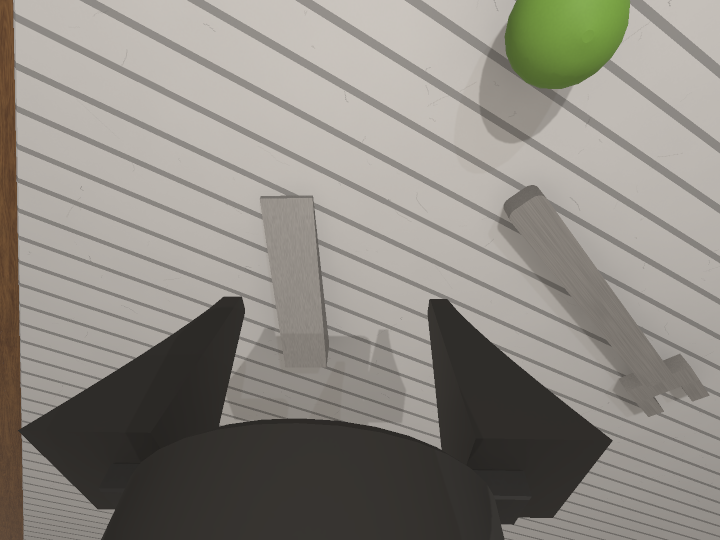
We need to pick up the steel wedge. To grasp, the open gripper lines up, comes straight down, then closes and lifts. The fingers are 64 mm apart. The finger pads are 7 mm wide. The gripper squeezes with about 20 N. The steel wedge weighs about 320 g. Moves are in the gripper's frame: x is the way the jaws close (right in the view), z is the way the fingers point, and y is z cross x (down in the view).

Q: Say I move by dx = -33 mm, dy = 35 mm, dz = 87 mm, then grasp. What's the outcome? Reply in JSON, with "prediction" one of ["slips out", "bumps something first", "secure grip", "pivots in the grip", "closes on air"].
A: {"prediction": "secure grip"}

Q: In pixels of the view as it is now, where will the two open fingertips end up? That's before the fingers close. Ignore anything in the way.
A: [235, 244] and [345, 246]

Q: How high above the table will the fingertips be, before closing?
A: 3 mm

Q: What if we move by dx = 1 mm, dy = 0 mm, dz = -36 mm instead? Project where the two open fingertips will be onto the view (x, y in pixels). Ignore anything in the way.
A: [213, 391] and [447, 395]

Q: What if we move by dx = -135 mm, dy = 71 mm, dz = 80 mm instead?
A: [83, 297] and [185, 298]

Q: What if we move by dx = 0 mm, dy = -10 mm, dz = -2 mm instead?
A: [235, 284] and [432, 287]

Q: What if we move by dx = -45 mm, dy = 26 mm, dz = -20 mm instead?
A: [114, 394] and [297, 397]

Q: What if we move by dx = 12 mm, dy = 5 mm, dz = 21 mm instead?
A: [290, 277] and [451, 279]
